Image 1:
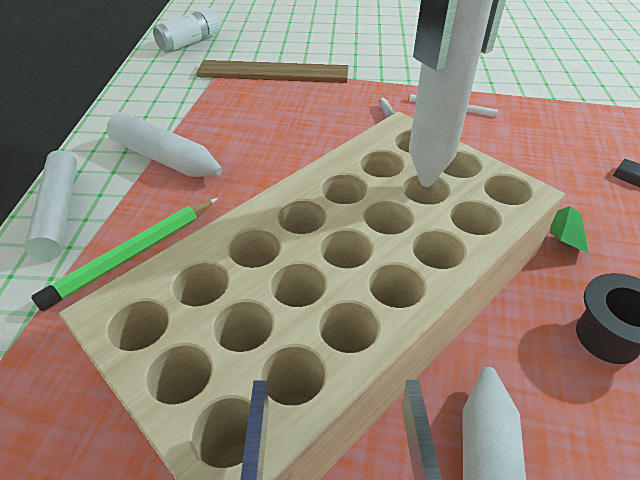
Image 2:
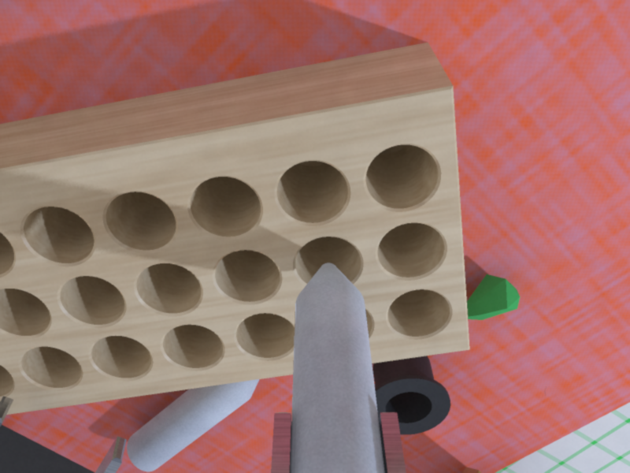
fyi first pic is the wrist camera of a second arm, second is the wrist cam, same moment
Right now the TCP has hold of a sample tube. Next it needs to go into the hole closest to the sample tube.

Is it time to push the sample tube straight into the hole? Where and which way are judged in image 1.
Yes. It's lined up and straight, so guide it straight in.

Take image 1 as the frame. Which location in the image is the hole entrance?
(425, 188)

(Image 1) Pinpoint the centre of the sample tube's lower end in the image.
(426, 183)

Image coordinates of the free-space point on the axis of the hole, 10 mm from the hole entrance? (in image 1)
(429, 172)

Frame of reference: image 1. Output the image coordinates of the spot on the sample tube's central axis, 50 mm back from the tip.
(444, 89)

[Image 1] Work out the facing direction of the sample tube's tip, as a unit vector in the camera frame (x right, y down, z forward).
[0.01, 0.69, 0.72]

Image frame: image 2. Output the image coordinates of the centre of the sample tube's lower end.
(328, 269)

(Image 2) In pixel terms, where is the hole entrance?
(328, 265)

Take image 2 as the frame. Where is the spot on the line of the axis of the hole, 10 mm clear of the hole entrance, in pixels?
(329, 283)

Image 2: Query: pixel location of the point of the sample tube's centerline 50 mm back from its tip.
(333, 380)

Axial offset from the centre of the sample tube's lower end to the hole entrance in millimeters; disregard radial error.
2.9 mm

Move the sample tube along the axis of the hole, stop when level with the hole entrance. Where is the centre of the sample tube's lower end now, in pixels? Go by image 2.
(328, 264)

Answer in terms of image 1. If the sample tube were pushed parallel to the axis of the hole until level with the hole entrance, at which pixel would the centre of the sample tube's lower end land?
(425, 187)
